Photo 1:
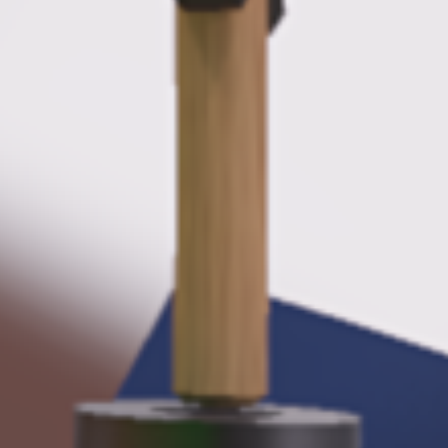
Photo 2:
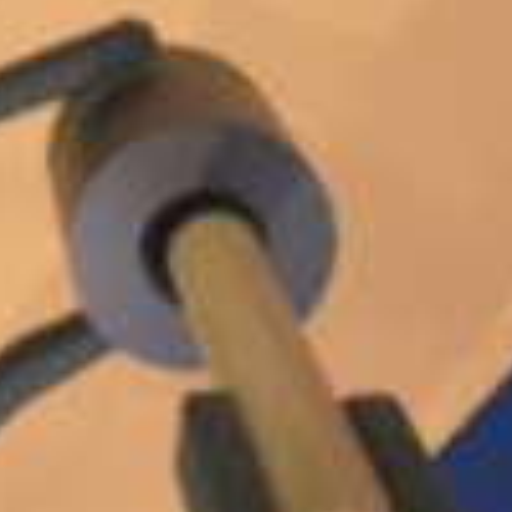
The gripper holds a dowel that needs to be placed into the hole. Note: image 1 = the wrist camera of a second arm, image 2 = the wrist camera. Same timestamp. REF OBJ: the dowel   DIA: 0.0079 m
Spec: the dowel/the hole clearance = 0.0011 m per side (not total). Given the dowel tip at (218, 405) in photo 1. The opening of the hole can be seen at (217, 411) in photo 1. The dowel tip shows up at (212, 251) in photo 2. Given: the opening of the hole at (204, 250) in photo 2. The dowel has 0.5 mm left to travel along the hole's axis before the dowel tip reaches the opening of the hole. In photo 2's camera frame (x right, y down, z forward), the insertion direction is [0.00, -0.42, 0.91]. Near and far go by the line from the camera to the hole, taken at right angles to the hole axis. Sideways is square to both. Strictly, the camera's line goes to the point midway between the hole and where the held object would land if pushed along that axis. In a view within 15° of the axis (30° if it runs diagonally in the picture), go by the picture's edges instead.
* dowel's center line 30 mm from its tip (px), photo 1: (221, 51)
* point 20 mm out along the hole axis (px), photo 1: (220, 172)
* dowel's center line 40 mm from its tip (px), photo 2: (304, 467)
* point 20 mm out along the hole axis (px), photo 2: (243, 342)
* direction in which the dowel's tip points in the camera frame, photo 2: [0.01, -0.42, 0.91]
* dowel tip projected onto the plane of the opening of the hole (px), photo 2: (211, 250)
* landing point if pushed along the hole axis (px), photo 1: (218, 410)
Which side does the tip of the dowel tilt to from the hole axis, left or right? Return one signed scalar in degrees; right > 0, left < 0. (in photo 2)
0
